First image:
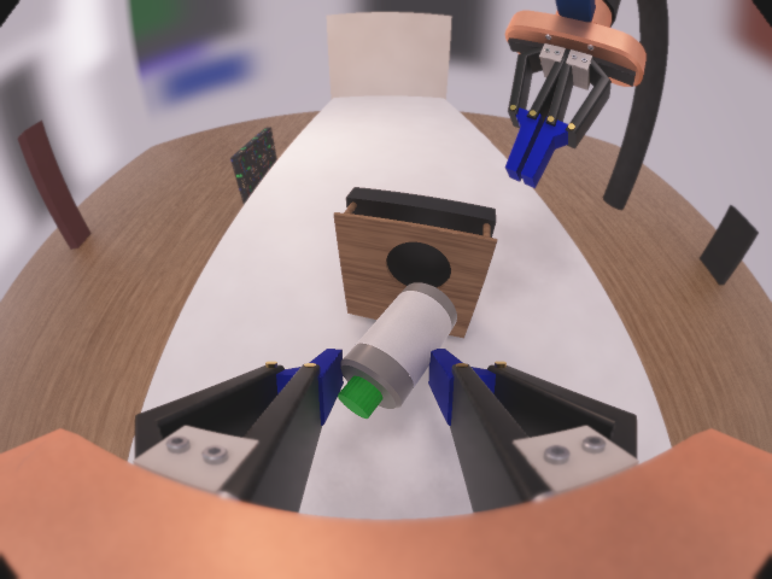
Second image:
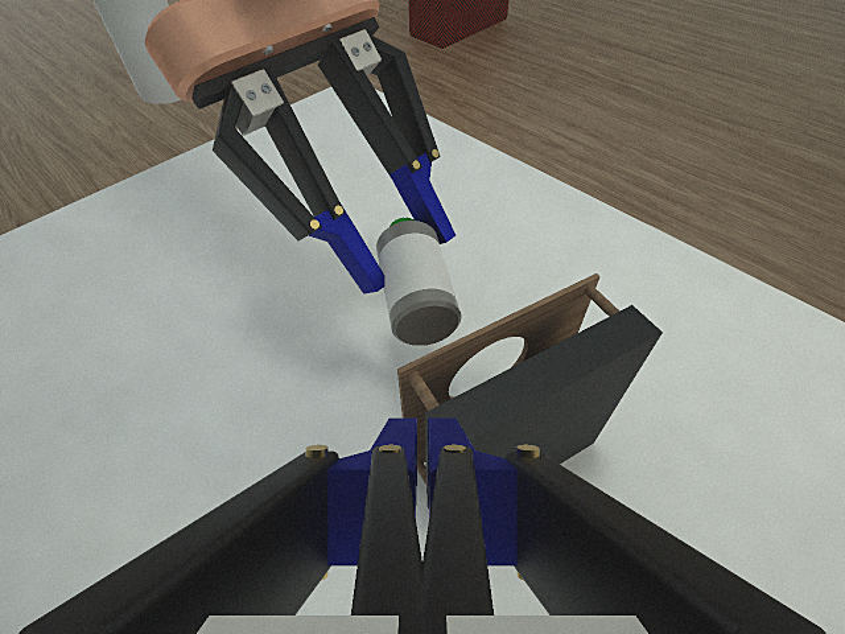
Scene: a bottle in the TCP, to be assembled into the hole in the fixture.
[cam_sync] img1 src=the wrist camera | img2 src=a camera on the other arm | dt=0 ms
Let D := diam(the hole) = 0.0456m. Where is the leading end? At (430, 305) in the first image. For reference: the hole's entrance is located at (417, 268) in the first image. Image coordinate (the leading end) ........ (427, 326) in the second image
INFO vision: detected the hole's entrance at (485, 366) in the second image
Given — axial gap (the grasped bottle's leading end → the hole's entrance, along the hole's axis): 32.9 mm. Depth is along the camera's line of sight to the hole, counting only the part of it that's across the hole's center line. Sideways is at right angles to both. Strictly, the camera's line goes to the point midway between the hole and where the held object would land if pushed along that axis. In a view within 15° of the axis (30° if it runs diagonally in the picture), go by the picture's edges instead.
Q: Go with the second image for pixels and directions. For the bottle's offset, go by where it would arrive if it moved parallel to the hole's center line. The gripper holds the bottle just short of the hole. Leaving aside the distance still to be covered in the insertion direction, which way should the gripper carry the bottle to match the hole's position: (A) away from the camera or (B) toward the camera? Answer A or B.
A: A
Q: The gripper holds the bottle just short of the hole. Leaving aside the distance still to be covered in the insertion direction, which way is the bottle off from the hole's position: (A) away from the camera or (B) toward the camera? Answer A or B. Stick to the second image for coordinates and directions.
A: B
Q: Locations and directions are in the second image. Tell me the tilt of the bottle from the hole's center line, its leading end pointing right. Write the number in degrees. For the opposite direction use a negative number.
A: -17
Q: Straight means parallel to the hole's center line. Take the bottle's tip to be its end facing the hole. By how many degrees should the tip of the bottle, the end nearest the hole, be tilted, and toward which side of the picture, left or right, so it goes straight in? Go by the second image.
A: 17° to the right
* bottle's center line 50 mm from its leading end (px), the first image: (382, 368)
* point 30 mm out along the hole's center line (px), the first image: (408, 301)
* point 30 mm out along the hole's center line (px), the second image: (453, 324)
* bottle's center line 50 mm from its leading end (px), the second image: (410, 258)
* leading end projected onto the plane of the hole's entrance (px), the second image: (462, 374)
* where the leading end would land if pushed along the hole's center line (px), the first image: (438, 269)
